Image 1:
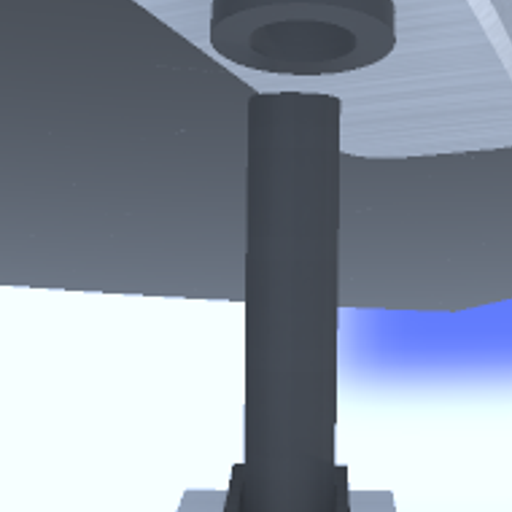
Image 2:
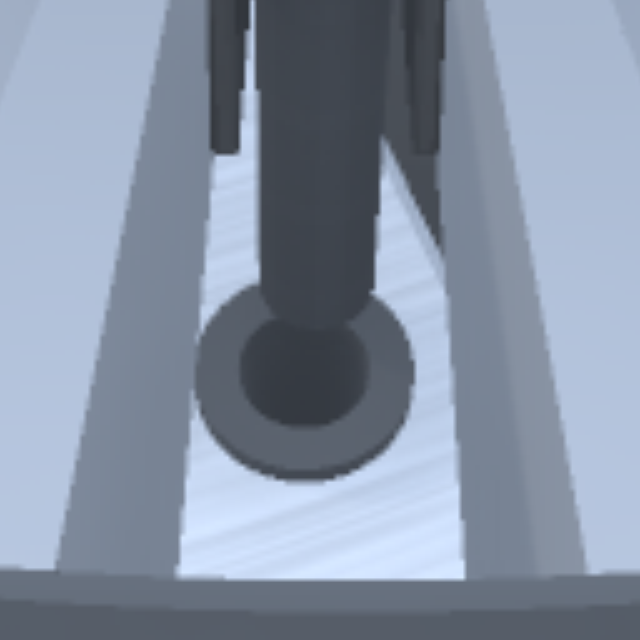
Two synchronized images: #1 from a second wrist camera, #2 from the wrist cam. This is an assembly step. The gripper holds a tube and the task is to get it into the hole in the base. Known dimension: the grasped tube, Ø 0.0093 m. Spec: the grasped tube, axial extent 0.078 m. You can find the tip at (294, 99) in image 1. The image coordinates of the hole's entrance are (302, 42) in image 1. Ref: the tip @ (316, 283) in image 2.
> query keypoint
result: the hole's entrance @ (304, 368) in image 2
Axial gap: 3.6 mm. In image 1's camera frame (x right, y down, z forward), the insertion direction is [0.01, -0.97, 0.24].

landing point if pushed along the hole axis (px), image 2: (316, 300)
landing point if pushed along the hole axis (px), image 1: (295, 65)
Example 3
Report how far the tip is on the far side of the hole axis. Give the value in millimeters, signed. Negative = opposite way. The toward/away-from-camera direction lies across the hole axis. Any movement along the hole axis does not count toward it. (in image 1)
6.3
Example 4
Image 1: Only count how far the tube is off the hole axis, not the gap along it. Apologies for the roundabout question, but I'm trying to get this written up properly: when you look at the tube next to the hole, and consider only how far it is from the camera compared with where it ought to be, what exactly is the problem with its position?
It's too far from the camera
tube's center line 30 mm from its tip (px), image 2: (322, 34)
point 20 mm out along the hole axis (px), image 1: (299, 247)
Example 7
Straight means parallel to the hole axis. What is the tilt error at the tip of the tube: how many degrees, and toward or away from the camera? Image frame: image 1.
11° toward the camera
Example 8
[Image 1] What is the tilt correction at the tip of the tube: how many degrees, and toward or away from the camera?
11° away from the camera
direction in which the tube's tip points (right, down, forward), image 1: [0.01, -1.00, 0.05]
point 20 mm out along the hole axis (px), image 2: (305, 268)
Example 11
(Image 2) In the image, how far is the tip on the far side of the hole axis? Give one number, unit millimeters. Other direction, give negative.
6.3
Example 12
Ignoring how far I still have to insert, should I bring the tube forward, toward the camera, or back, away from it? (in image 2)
I should bring it forward.
